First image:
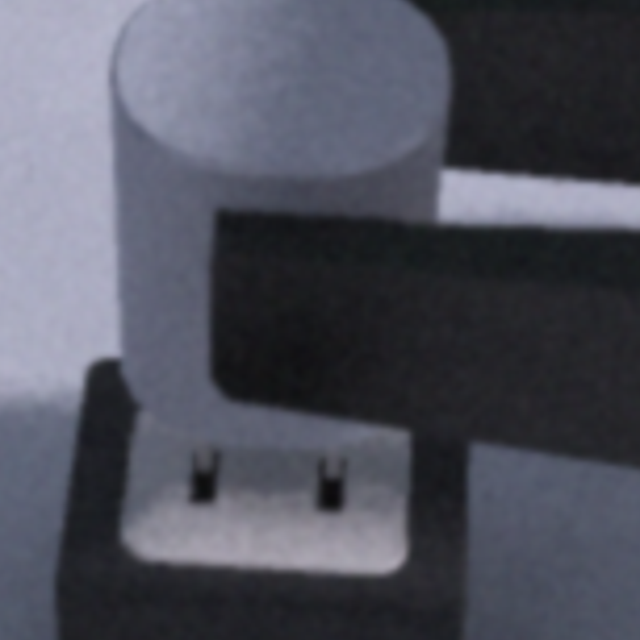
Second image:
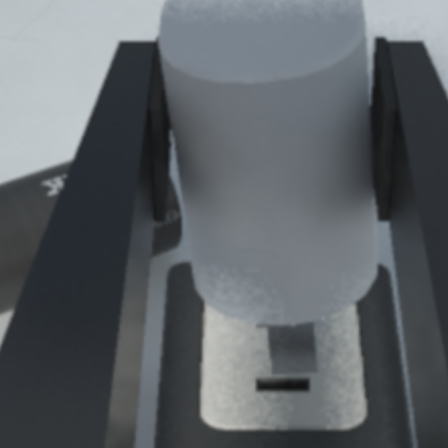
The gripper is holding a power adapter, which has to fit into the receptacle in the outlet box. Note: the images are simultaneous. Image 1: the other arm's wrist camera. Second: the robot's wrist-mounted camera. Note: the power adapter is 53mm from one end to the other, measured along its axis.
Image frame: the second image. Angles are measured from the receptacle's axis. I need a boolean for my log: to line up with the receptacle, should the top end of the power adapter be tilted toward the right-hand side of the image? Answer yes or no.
yes
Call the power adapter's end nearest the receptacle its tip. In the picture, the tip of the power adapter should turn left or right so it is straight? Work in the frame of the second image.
left
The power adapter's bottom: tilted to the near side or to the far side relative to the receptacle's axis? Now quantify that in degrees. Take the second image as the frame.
0.0°
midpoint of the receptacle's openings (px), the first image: [268, 481]
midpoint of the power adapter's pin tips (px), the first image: [270, 452]
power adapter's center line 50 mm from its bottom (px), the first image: [279, 95]
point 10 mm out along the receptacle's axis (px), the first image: [270, 411]
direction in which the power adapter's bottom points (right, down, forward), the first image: [0.00, 0.63, 0.77]
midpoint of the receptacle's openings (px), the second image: [281, 351]
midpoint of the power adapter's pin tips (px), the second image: [293, 338]
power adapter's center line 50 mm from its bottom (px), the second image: [263, 36]
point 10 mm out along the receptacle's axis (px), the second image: [282, 298]
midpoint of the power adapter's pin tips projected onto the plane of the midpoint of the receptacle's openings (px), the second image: [293, 351]
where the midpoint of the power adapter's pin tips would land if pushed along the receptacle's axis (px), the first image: [269, 469]
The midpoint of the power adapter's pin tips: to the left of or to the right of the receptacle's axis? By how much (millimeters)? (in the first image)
right, 0.1 mm
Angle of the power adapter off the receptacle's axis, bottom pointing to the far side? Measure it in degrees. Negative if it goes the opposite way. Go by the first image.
5.2
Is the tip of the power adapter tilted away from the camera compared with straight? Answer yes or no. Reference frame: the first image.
yes
